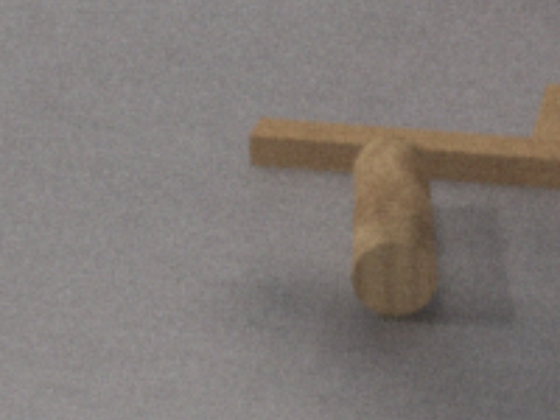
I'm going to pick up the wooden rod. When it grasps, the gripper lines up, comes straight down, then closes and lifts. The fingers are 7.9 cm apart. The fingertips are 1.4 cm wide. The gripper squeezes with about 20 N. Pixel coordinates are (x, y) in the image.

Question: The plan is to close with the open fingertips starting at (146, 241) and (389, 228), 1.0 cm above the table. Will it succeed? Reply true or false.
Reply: false
